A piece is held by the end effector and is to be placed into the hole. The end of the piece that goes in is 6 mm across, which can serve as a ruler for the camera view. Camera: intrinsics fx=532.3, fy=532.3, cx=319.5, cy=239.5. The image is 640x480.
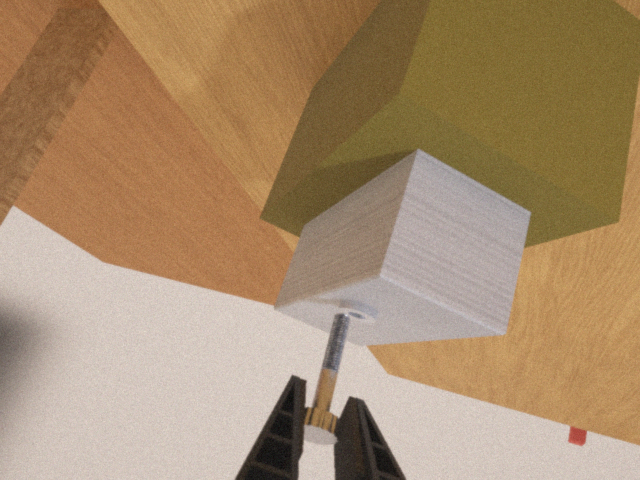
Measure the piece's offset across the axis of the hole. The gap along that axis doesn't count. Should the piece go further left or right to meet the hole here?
right

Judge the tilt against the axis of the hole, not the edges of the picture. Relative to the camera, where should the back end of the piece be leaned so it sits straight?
Away from the camera

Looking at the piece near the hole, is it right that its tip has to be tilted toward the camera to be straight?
Yes

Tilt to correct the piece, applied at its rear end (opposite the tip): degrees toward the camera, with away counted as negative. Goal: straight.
-18°

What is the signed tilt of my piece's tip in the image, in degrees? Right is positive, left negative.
-4°
